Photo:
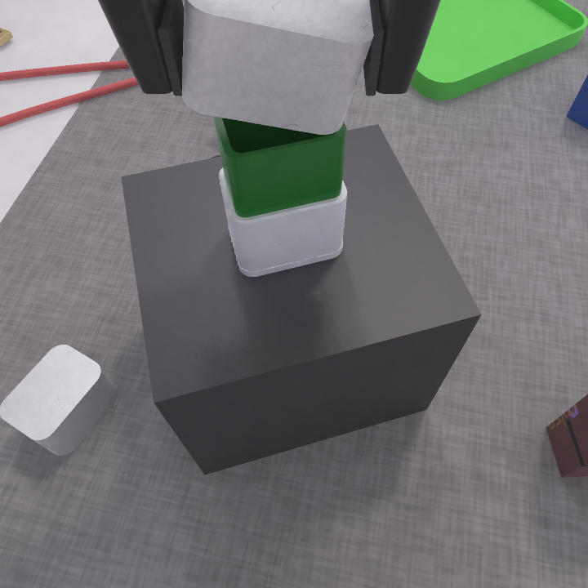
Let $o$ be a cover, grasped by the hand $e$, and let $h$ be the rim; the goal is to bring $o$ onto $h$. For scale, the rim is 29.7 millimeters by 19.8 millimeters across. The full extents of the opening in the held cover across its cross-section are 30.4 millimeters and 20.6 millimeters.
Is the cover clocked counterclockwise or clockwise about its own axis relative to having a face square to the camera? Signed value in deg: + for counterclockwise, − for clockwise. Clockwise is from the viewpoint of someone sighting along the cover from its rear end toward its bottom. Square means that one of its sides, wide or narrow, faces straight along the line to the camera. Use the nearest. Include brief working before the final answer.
Across its bottom, its midline runs from (185, 72) to (341, 101)
Square to the camera, that would run from (186, 68) to (341, 105)
So it's rolled about 4° counterclockwise
Answer: +4
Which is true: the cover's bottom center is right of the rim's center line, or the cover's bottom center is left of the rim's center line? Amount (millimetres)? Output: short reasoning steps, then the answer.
Bottom at (265, 87), rim at (278, 119)
Gap along the axis ≈ 9.8 mm
Pushed straight on, it lands at (268, 122)
Its miss has a component of 10.6 px left
Scale that way ≈ 4.14 px/mm
Offset = 10.6 / 4.14 = 2.6 mm
Answer: Left, 2.6 mm
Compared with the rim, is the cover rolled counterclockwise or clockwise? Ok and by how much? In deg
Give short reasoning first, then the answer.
Across its bottom, its midline runs from (185, 72) to (341, 101)
Matched to the rim, that would run from (186, 87) to (337, 87)
So it's rolled about 16° clockwise
Answer: Clockwise, 16°
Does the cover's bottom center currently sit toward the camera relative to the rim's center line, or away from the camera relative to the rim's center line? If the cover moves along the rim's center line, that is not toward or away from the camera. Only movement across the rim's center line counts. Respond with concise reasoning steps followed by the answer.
Bottom at (265, 87), rim at (278, 119)
Gap along the axis ≈ 9.8 mm
Pushed straight on, it lands at (268, 122)
Its miss has a component of 2.0 px toward the camera
Scale that way ≈ 2.78 px/mm
Offset = 2.0 / 2.78 = 0.7 mm
Answer: Toward
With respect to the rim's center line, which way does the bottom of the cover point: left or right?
Left
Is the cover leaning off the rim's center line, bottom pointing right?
No
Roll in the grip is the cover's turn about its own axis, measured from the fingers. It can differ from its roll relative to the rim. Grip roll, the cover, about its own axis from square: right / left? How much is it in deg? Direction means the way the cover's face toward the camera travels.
0°
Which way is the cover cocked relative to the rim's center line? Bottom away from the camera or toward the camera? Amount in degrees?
Away, 1°
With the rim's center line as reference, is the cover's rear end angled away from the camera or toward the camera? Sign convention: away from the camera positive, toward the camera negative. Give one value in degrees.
-1
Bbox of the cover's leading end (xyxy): [178, 37, 343, 139]
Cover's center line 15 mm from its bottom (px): (277, 24)
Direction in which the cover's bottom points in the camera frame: [-0.22, 0.52, 0.83]
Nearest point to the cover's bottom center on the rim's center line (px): (276, 84)
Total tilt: 13°
